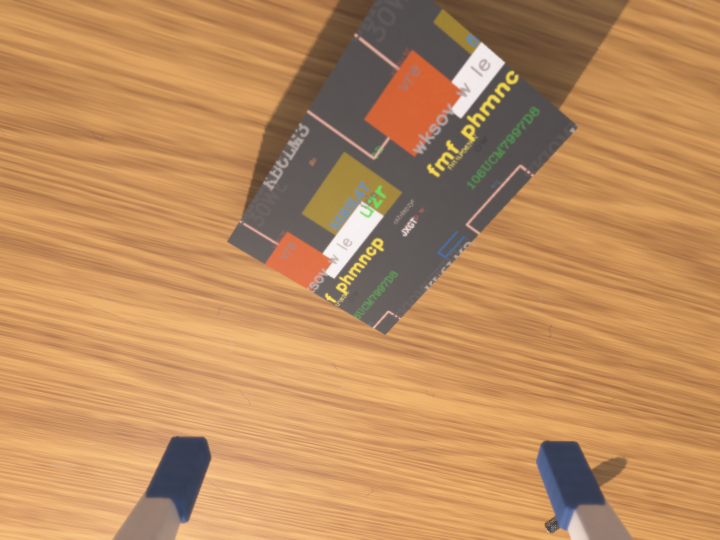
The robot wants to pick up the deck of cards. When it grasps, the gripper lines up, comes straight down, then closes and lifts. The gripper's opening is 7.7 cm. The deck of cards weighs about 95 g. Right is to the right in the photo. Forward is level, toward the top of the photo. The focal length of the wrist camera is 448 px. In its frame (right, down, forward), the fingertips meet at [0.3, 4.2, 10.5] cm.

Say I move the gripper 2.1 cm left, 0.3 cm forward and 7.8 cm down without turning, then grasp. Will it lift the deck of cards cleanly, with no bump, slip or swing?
No

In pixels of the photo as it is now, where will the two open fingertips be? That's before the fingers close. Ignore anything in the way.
[218, 271] and [417, 272]

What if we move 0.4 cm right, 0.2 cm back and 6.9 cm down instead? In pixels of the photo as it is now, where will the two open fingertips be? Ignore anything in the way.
[280, 295] and [488, 296]

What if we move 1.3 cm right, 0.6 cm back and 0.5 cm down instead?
[270, 447] and [578, 451]

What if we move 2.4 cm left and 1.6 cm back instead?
[128, 487] and [430, 491]

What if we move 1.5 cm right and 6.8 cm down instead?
[309, 293] and [519, 294]
